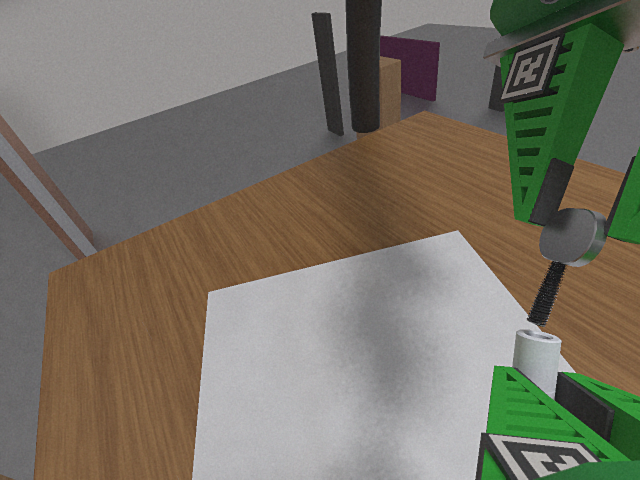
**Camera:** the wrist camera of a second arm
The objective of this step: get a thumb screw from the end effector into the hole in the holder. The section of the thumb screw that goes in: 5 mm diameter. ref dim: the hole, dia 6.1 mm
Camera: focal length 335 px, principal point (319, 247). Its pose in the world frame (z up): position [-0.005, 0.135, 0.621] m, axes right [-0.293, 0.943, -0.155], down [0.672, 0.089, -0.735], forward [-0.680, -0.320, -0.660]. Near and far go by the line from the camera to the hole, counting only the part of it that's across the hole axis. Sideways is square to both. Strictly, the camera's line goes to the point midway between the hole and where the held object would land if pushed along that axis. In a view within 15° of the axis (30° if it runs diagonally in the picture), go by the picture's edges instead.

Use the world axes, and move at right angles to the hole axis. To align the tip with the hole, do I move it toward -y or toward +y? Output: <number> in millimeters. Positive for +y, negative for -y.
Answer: 1.2

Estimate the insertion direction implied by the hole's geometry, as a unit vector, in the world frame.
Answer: [0.65, 0.00, -0.76]

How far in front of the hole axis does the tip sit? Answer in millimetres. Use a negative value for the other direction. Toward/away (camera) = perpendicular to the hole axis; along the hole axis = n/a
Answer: 1.2

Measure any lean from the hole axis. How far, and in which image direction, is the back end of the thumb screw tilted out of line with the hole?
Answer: 12° to the right

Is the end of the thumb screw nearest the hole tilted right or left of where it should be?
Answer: left
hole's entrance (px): (538, 334)
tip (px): (535, 323)
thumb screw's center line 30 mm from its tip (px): (575, 220)
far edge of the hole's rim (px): (538, 332)
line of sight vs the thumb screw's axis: 81°
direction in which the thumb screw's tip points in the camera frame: [-0.26, 0.95, 0.15]
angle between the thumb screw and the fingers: 0°
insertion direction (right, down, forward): [-0.07, 1.00, 0.07]
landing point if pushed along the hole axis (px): (534, 335)
